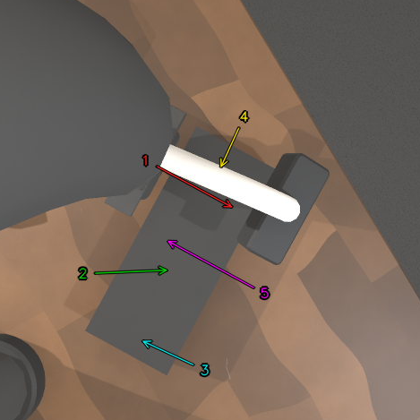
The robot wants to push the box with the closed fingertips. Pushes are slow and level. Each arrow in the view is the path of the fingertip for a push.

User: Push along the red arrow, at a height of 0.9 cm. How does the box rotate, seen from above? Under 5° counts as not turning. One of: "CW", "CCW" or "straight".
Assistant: CW
